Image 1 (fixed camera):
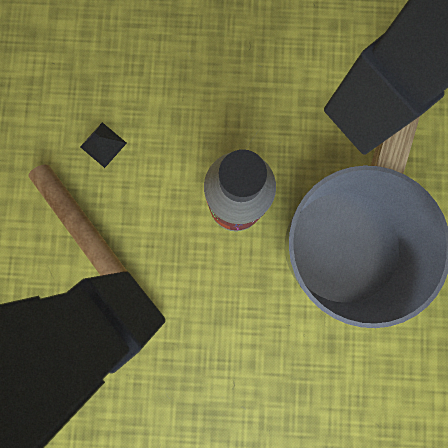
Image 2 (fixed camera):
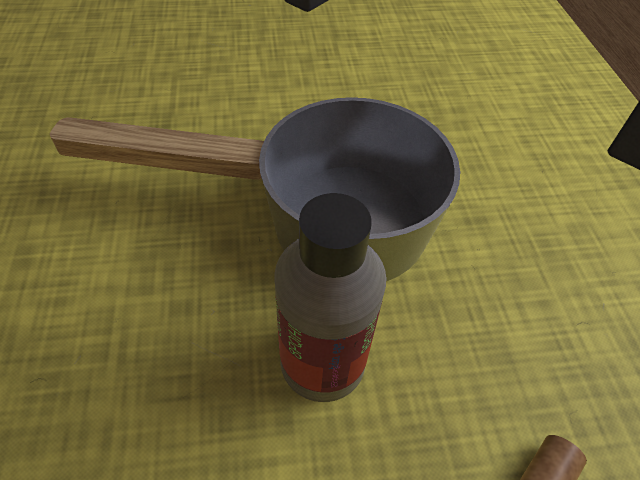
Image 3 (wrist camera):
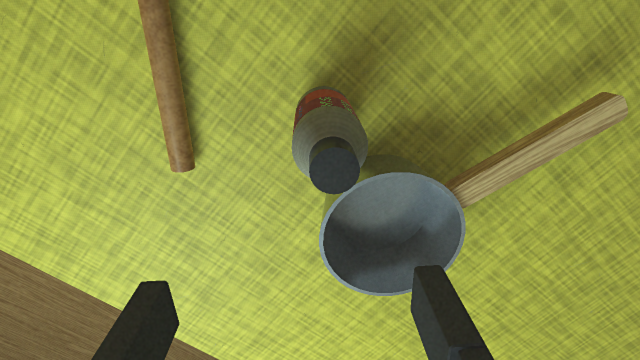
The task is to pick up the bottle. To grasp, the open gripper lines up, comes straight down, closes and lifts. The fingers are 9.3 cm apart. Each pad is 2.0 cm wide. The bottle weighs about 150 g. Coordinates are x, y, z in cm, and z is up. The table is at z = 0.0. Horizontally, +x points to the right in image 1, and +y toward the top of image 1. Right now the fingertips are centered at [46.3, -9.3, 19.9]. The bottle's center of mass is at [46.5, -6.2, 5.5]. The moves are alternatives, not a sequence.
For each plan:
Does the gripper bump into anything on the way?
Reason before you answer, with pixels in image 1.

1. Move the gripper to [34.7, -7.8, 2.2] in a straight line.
Path of the gripper's tip: [246, 212] to [103, 220]
Height above the table: 19.9 cm to 2.2 cm
After 8.4 cm, a finger hits the bottle at [235, 179].
Answer: Yes

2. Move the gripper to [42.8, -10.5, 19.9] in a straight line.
Path of the gripper's tip: [246, 212] to [149, 244]
Height above the table: 19.9 cm to 19.9 cm
Nothing is in the way.
Answer: No
